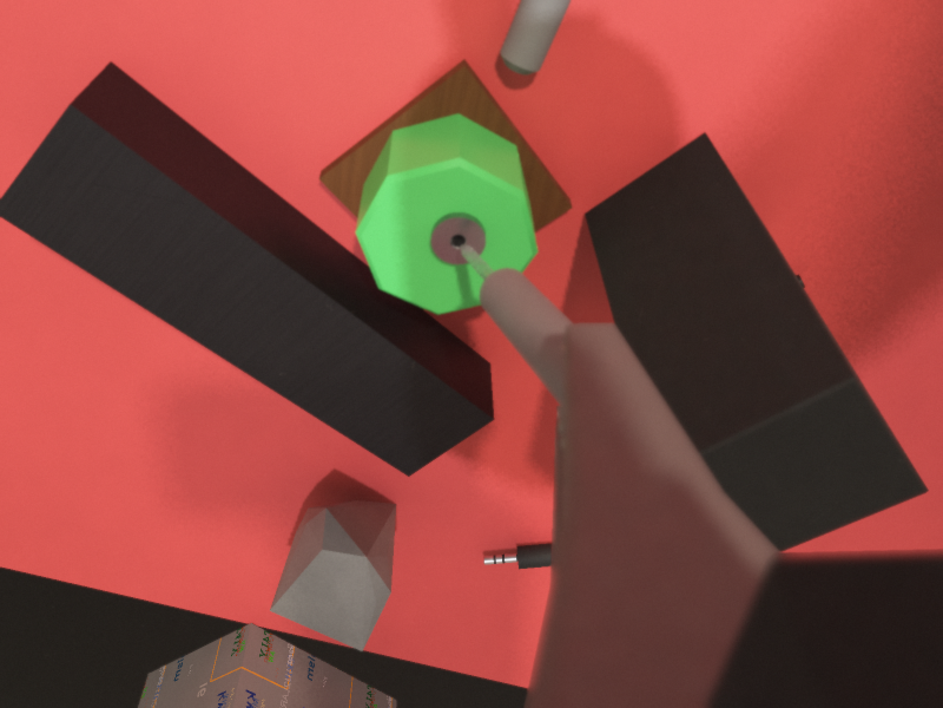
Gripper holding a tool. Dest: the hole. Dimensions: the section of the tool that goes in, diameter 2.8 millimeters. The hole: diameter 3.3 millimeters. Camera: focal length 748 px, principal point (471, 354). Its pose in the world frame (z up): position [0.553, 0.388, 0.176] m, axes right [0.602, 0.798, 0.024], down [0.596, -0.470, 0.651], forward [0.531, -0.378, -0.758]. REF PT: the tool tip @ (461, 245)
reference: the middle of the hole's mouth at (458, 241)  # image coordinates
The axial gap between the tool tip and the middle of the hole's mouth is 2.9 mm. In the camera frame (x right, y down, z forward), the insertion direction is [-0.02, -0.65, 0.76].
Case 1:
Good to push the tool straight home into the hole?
No. Swing the tool's tail end 16 degrees left and 13 degrees farther from the camera, pivoting on its tip. Move the tool 0.8 mm left and 0.7 mm farther from the camera. Then push it straight in.

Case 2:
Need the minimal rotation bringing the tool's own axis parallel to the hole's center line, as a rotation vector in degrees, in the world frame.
[20, 1, 0]

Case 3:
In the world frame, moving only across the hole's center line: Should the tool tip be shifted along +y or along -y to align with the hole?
-y

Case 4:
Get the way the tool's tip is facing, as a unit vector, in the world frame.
[0.01, -0.35, -0.94]

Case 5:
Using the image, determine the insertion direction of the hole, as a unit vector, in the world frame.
[0.00, 0.00, -1.00]
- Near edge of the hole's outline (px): (458, 235)
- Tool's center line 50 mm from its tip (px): (544, 338)
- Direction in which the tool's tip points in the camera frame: [-0.30, -0.44, 0.85]
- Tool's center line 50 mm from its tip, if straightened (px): (466, 398)
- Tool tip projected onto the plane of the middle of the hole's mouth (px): (461, 238)
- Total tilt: 21 degrees
